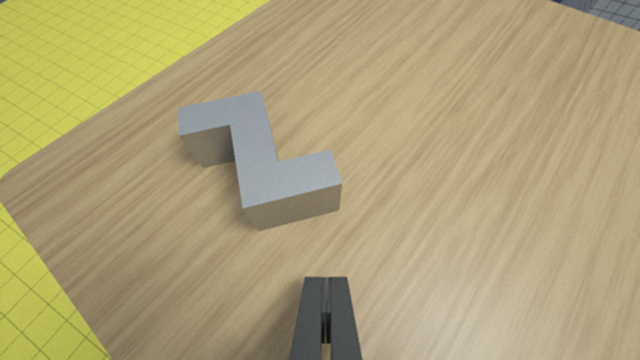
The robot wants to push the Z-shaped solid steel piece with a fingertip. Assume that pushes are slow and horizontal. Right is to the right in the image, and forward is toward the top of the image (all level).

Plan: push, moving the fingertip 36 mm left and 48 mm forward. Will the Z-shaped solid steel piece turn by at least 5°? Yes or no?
Yes
